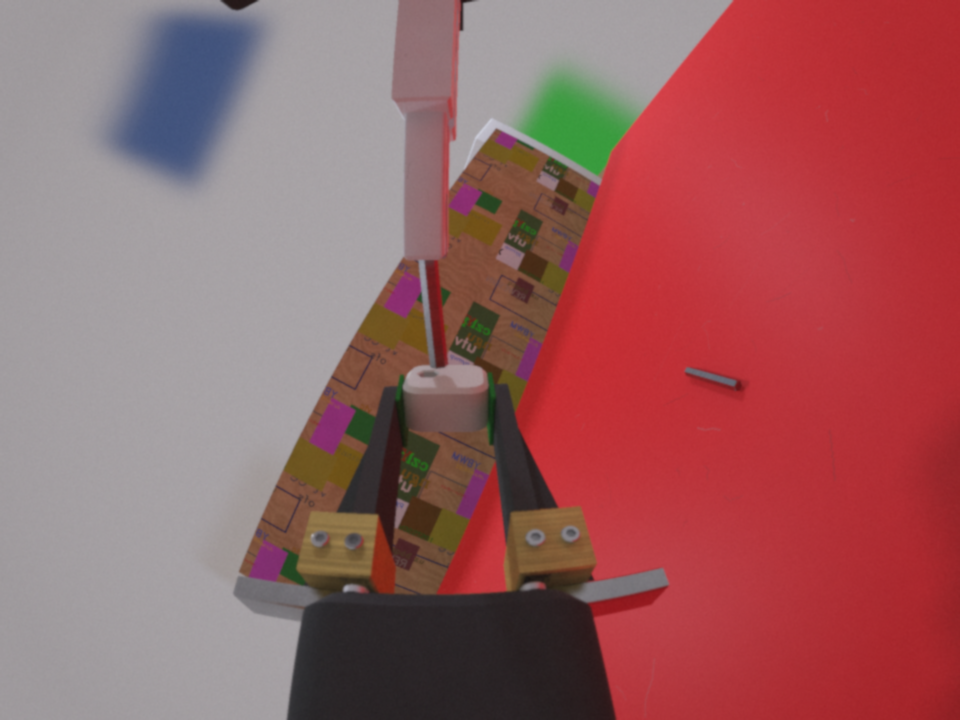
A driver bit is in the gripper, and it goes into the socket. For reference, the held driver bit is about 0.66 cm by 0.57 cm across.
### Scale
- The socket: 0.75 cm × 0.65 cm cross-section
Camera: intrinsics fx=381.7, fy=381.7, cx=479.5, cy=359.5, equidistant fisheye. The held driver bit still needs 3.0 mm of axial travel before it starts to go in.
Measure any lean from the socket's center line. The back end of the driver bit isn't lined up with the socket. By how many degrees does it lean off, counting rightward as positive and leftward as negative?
-5°

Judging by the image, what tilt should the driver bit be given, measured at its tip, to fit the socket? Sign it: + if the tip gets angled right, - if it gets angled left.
-5°

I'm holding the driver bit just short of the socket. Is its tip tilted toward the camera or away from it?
Toward the camera.

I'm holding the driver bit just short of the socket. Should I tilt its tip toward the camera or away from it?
Away from the camera.

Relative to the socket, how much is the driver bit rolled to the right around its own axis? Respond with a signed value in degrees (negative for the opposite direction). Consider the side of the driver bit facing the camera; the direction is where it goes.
13

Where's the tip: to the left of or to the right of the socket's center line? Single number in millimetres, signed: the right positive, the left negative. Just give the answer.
4.2
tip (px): (439, 366)
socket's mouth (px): (428, 373)
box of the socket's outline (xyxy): [418, 370, 437, 376]
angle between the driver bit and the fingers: 7°
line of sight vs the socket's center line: 69°
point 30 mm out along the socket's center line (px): (425, 291)
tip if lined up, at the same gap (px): (427, 365)
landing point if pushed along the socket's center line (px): (439, 374)
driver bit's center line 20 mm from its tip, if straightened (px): (438, 311)
